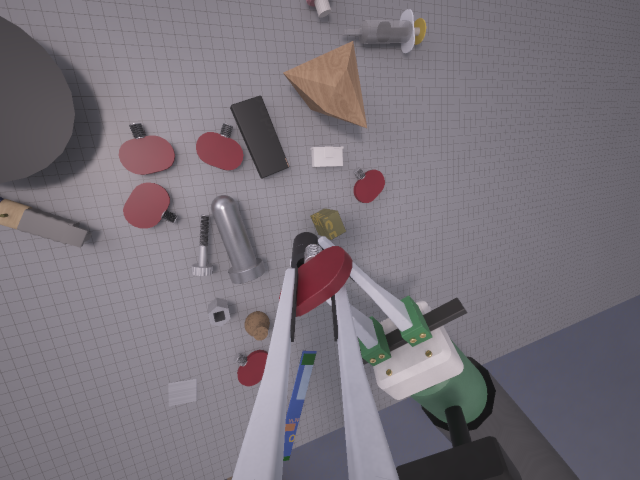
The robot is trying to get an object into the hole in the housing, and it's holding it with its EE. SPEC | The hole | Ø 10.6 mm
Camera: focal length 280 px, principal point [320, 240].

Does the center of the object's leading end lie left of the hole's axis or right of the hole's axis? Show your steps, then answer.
Tip at [313, 251], hole at [305, 265]
Gap along the axis ≈ 1.2 mm
Pushed straight in, it lands at [313, 249]
Its miss has a component of 7.6 px right
Scale that way ≈ 1.75 px/mm
Offset = 7.6 / 1.75 = 4.3 mm
Answer: right
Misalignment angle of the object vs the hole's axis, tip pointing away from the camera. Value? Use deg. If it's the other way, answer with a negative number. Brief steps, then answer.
If it were straight, the object would be seen about 33° from end-on
It's seen about 33° from end-on
Its back end leans 33 - 33 = 0°
Answer: 0
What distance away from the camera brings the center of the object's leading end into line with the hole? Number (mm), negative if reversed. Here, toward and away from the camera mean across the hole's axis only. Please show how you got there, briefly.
Tip at [313, 251], hole at [305, 265]
Gap along the axis ≈ 1.2 mm
Pushed straight in, it lands at [313, 249]
Its miss has a component of 15.3 px toward the camera
Scale that way ≈ 1.45 px/mm
Offset = 15.3 / 1.45 = 10.6 mm
Answer: +10.6
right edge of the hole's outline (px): [314, 265]
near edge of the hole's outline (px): [305, 257]
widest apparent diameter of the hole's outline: 18 px
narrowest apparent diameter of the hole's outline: 15 px
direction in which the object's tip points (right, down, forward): [-0.02, -0.52, 0.86]
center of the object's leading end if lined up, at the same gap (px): [305, 266]
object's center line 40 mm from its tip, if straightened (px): [314, 301]
